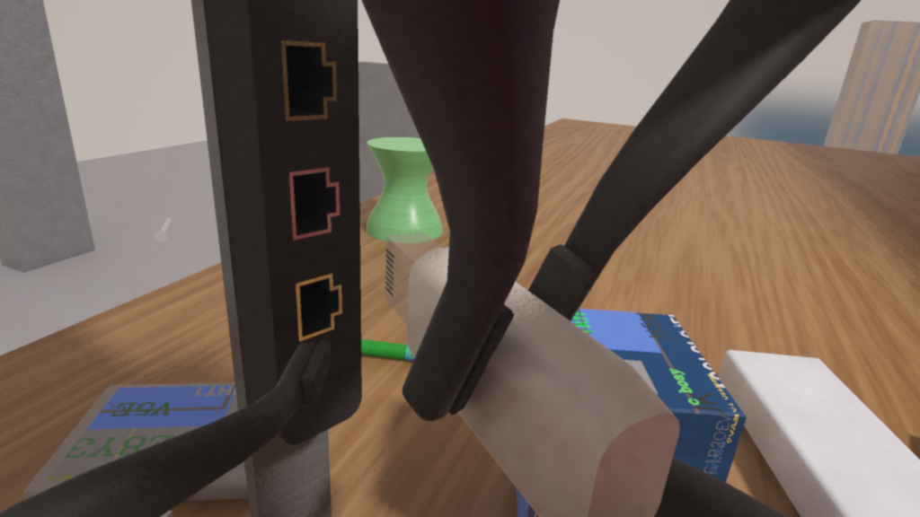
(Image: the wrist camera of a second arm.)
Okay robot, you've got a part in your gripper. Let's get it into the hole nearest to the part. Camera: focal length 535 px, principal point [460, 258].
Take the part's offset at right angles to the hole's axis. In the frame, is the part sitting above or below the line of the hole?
Below
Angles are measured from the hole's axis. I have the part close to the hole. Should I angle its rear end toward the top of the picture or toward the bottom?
Top
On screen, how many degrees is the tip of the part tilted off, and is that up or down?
9°, up
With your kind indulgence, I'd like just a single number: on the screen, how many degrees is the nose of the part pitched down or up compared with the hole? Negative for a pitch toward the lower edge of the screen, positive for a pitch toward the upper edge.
+9°
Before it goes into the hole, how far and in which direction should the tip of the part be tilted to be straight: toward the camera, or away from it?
14° toward the camera
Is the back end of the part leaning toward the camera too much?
Yes
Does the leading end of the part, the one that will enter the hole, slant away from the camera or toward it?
away
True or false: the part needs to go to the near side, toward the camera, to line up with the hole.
True
